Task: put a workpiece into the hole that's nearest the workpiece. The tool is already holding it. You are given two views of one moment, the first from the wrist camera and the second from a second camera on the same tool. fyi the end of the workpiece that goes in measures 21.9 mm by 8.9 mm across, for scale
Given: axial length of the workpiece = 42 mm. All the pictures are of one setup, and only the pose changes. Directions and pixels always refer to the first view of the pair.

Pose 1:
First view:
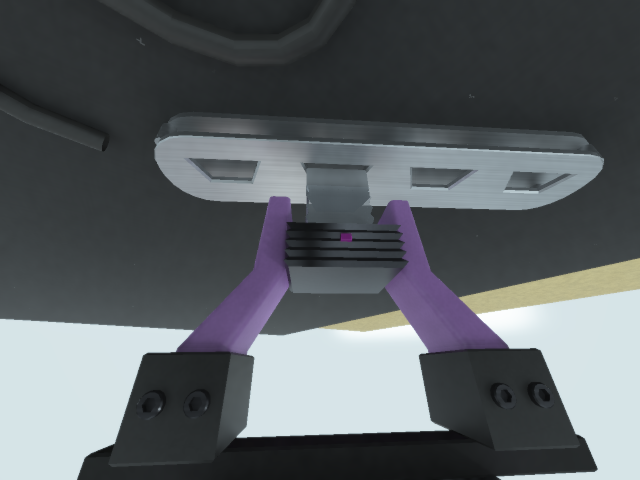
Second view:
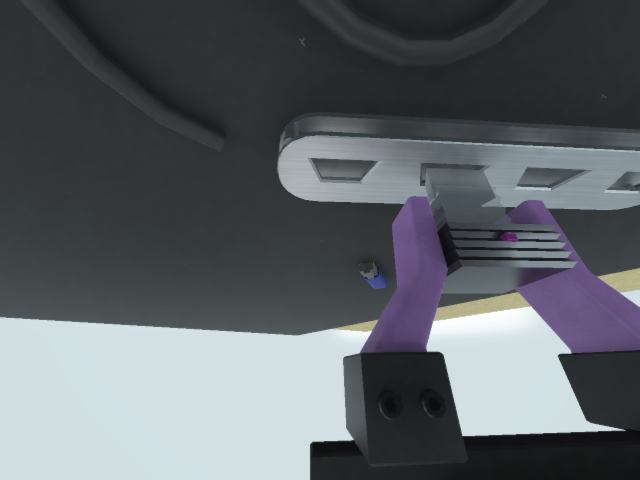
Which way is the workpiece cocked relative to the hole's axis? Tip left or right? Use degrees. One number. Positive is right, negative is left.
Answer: 0
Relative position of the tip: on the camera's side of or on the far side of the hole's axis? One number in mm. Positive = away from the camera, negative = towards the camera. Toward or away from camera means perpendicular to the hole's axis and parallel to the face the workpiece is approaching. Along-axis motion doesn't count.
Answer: 0

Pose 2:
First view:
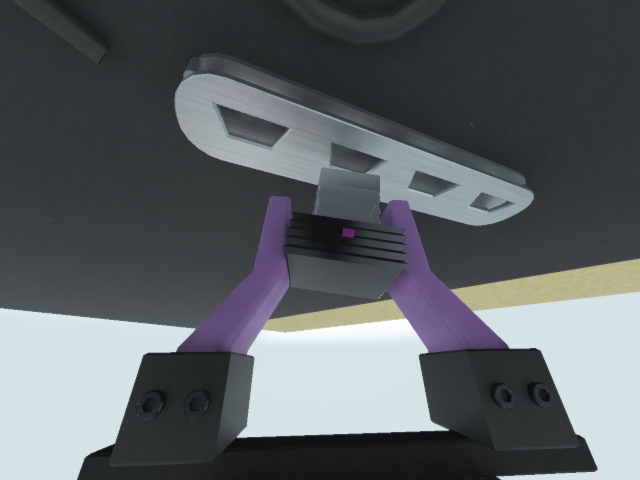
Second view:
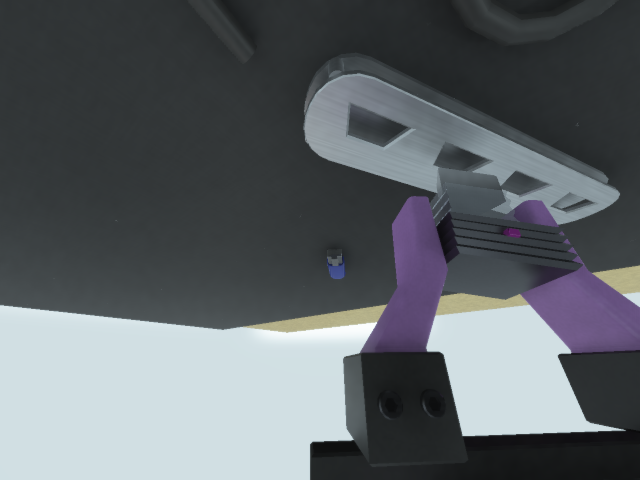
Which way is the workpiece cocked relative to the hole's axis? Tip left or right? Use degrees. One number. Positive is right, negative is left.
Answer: 7
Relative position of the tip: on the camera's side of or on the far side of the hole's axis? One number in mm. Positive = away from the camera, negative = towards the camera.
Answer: -1

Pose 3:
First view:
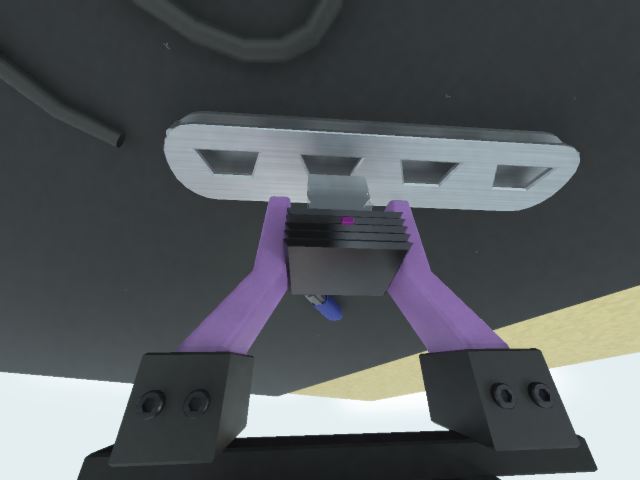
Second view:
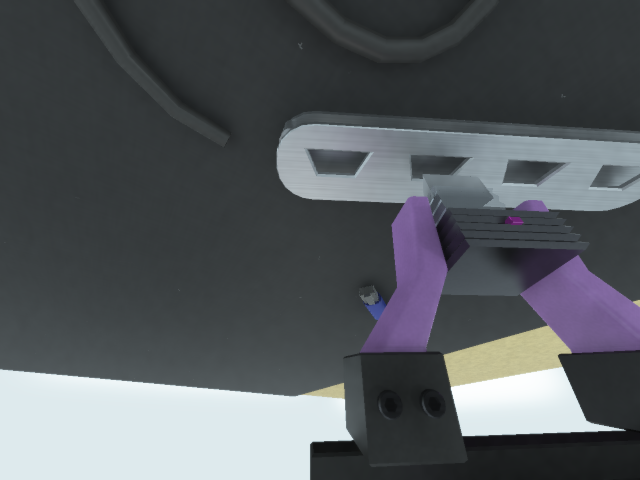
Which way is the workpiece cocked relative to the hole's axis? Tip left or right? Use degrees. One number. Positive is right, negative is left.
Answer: 0
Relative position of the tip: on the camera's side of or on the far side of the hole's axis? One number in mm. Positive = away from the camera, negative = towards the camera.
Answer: 3

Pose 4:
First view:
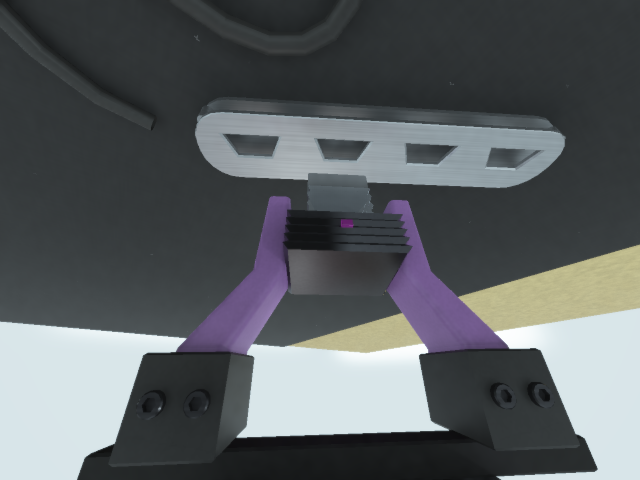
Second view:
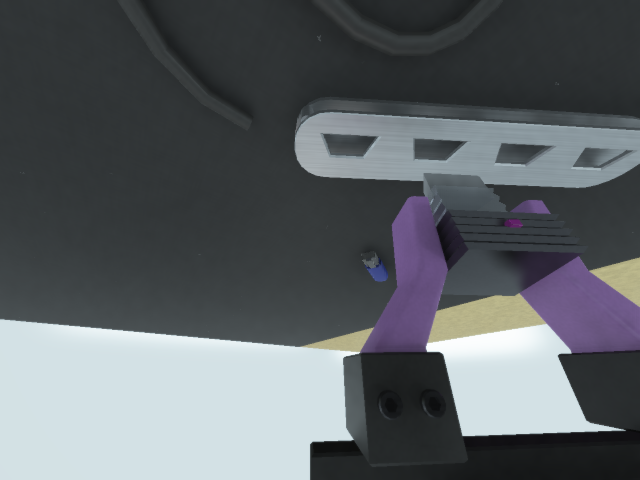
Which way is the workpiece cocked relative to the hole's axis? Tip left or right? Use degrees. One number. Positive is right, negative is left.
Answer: -1
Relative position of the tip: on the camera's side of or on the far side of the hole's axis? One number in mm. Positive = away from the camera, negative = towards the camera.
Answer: -3
